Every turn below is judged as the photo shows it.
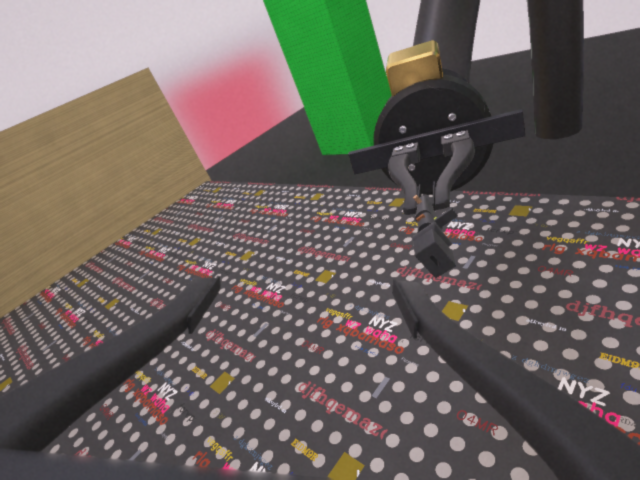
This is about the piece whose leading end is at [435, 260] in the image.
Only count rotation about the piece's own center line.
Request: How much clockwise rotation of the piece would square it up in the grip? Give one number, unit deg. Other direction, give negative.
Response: +26
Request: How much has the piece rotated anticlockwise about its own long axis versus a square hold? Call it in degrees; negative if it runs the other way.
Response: +26
